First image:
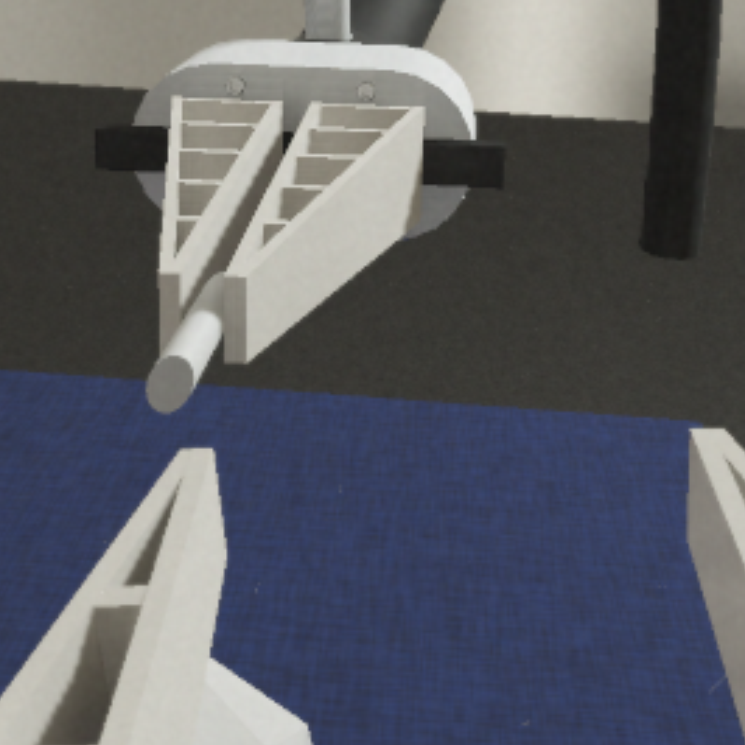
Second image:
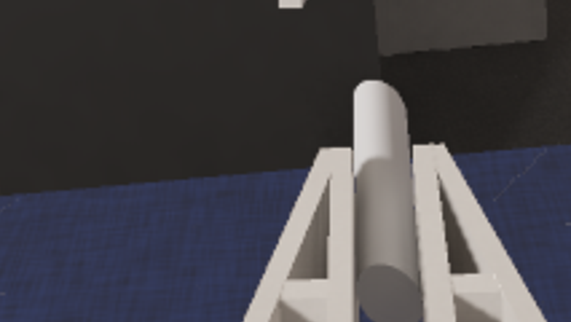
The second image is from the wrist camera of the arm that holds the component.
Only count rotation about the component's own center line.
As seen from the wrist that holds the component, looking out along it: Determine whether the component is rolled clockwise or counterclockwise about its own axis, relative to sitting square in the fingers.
Counterclockwise
